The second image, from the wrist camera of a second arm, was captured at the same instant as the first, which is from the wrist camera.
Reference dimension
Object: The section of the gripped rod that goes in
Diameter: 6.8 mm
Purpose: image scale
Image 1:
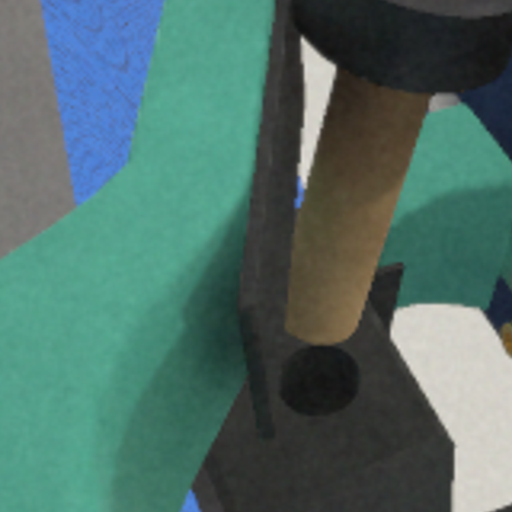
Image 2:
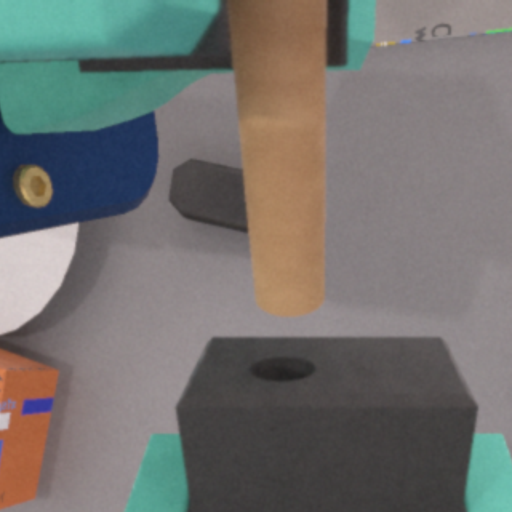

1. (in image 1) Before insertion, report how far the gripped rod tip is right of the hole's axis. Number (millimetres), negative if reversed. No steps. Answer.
0.3

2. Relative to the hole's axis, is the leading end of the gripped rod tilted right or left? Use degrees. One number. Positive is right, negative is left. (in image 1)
-15

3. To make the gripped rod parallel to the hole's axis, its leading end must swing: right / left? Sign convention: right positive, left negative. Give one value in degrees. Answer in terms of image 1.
15

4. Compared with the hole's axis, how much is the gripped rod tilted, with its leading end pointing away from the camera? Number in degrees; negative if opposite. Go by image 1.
-6

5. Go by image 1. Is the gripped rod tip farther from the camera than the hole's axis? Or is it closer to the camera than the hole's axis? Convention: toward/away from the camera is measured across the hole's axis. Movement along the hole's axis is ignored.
farther

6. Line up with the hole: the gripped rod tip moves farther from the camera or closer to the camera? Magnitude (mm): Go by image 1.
1.2 mm closer
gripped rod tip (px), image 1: [316, 311]
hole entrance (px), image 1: [319, 379]
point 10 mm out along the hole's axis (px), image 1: [311, 306]
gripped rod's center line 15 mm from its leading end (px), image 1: [358, 169]
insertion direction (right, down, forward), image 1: [0.01, 0.71, 0.70]
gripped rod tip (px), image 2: [290, 297]
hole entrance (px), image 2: [282, 368]
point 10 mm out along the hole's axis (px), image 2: [278, 270]
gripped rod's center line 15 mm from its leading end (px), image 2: [282, 126]
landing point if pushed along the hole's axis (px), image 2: [292, 371]
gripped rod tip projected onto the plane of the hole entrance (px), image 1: [321, 366]

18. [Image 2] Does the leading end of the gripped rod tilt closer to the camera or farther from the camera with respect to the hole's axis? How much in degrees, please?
16° farther

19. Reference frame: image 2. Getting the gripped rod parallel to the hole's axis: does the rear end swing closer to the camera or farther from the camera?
farther
